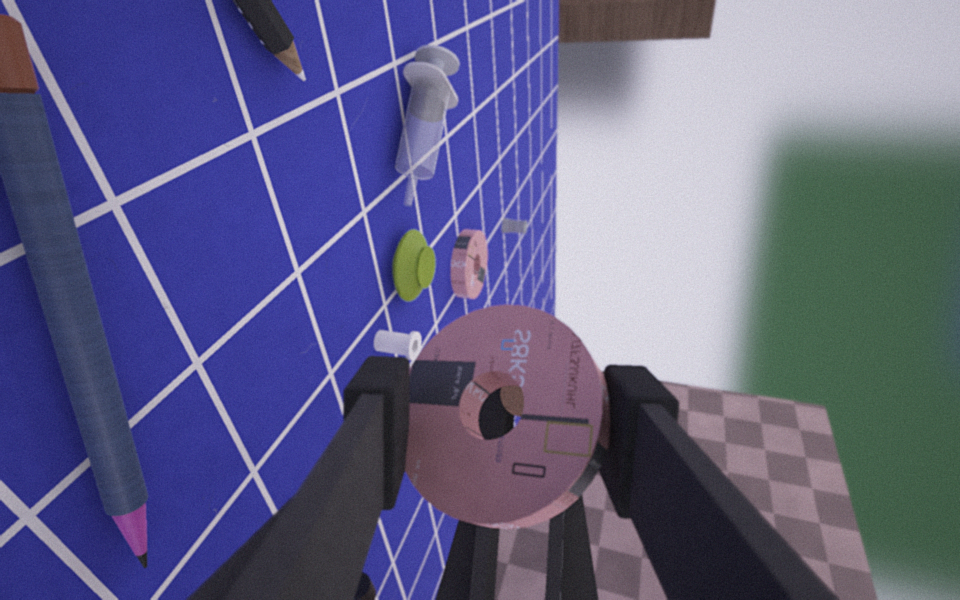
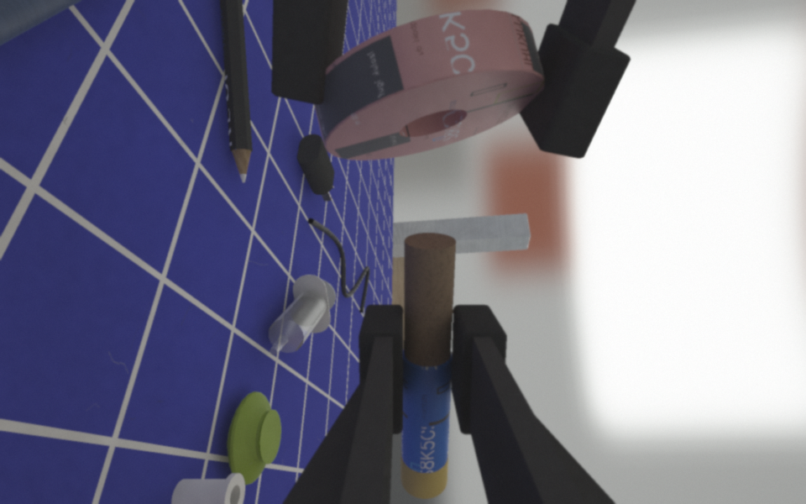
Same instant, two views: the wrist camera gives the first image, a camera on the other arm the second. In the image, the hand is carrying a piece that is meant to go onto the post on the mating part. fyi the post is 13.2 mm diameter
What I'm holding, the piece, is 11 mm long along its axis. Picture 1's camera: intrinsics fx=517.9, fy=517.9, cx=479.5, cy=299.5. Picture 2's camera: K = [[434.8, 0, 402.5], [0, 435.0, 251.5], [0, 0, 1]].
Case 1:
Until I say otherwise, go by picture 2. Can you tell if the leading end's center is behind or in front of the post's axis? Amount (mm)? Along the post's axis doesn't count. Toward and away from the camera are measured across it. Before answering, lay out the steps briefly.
Leading end at [433, 124], post at [430, 240]
Gap along the axis ≈ 28.9 mm
Pushed straight on, it lands at [430, 244]
Its miss has a component of 3.6 px toward the viewer
Scale that way ≈ 1.3 px/mm
Offset = 3.6 / 1.3 = 2.8 mm
So: In front, 2.8 mm

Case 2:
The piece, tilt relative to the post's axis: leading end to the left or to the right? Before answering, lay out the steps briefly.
Leading end at [433, 124]
10 mm back along its center line: [422, 81]
If it were straight, that would be at [434, 76]
The difference has a component of 12.3 px to the left
At about 4.48 px/mm, that's 12.3 / 4.48 = 2.7 mm
Its back end leans asin(2.7 / 10) = 16° that way, so its leading end points to the right
So: Right

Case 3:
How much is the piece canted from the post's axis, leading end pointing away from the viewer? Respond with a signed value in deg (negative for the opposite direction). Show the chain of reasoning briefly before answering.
If it were straight, the piece would be seen about 86° from end-on
It's seen about 106° from end-on
Its back end leans 106 - 86 = 20° away from the viewer, so its leading end points toward the viewer
So: -20
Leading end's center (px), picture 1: [508, 416]
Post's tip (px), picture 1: [522, 394]
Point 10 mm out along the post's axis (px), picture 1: [518, 397]
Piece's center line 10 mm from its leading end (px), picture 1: [492, 405]
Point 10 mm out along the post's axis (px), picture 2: [431, 202]
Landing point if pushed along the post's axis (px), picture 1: [521, 403]
